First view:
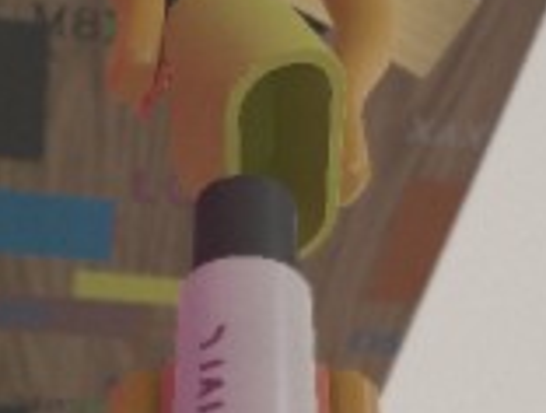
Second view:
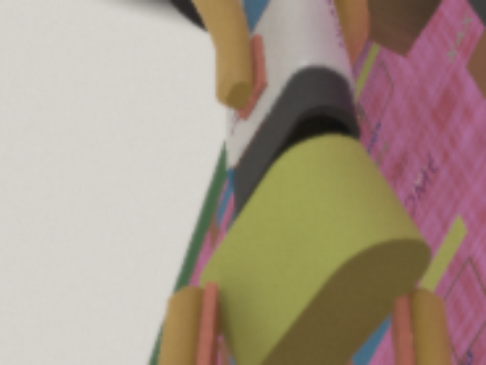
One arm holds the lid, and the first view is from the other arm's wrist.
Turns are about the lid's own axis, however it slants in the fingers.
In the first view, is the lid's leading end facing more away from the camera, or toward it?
toward

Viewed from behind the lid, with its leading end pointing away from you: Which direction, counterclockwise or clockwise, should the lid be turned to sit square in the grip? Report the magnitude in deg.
33 deg counterclockwise

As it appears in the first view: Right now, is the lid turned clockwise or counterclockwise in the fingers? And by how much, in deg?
33 deg counterclockwise

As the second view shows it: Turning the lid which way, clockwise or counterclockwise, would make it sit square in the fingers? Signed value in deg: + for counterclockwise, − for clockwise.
33
